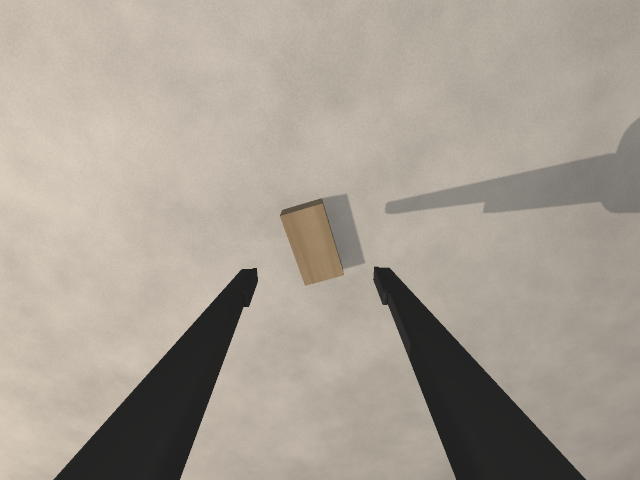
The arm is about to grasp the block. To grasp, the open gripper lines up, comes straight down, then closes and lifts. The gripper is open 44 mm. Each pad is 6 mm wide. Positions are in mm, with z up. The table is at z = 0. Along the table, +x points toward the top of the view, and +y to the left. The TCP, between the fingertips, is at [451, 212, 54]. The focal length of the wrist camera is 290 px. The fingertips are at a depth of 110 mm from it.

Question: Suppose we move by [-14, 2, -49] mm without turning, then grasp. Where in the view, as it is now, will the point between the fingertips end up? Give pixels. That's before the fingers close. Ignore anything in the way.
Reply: [311, 253]

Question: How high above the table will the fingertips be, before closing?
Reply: 5 mm

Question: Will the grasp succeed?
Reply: Yes

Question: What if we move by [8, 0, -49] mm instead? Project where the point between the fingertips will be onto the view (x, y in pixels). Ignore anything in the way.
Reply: [315, 214]

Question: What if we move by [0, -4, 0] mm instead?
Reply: [325, 273]

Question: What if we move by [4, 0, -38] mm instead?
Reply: [315, 229]
